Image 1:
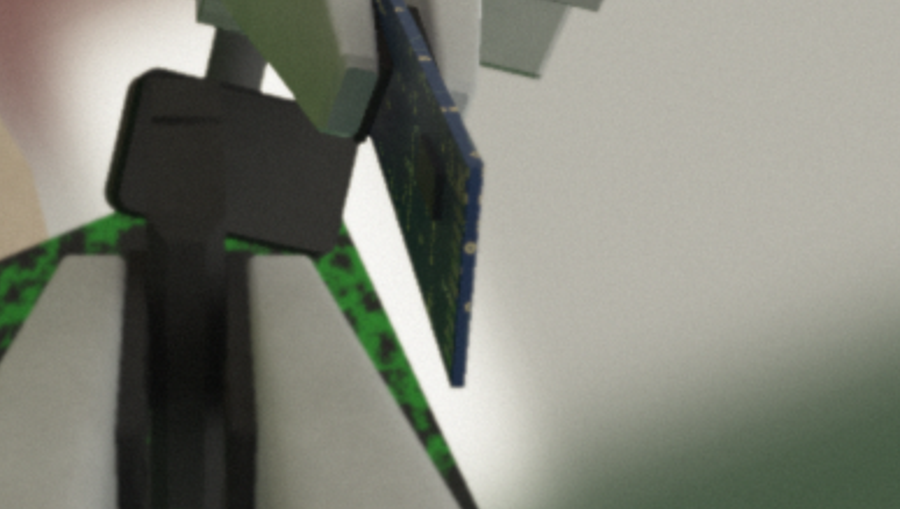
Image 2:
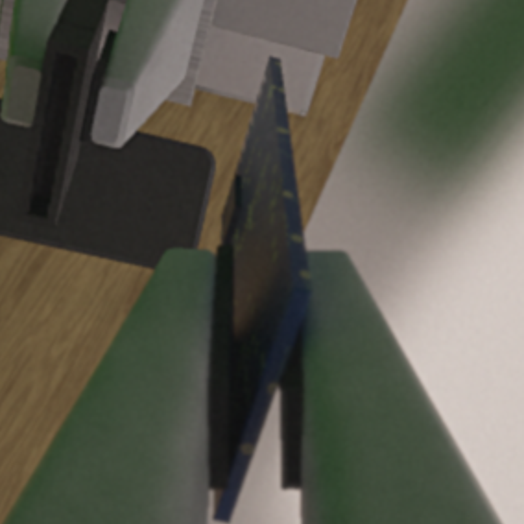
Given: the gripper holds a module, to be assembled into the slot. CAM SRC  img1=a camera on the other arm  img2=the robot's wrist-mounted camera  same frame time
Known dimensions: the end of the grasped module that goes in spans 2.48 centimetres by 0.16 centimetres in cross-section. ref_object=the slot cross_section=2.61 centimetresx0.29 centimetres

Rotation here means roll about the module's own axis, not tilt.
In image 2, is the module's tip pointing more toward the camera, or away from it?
Away

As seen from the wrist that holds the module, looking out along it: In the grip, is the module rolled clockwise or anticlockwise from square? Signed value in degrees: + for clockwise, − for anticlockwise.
16

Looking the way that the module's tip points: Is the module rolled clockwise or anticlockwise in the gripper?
Clockwise
